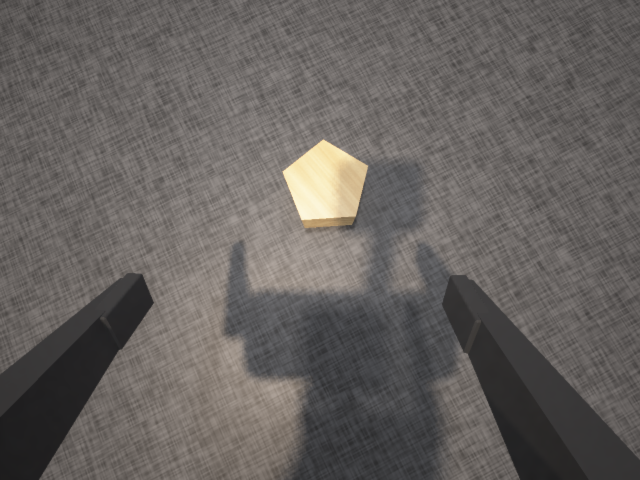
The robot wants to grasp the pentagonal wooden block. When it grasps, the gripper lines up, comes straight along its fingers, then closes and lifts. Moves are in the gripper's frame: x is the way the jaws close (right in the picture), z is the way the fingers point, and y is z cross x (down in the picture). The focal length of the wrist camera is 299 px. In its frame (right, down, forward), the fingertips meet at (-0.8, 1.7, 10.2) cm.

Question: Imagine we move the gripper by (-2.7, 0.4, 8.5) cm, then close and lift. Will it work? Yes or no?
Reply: No

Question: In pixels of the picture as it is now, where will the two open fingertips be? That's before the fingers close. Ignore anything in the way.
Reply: (178, 197) and (348, 197)
